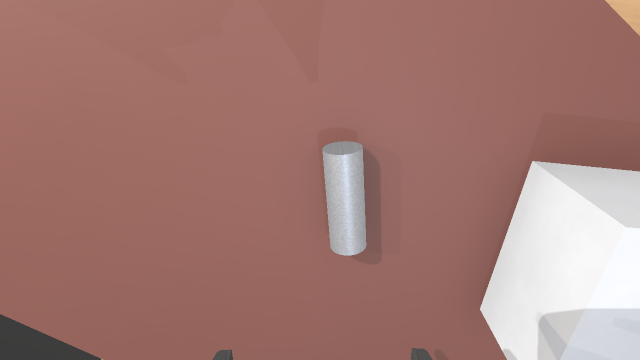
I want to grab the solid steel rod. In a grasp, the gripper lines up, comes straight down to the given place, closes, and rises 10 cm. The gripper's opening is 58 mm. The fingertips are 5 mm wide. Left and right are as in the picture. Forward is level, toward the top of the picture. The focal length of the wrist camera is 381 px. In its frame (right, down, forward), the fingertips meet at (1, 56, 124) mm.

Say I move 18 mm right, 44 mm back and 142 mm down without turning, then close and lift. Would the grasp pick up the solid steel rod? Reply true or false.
true

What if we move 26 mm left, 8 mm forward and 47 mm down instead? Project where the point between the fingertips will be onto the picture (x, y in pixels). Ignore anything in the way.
(259, 249)

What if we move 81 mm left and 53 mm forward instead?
(18, 210)

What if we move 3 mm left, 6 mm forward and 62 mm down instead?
(314, 235)

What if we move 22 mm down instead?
(321, 305)

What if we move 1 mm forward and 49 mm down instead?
(321, 260)
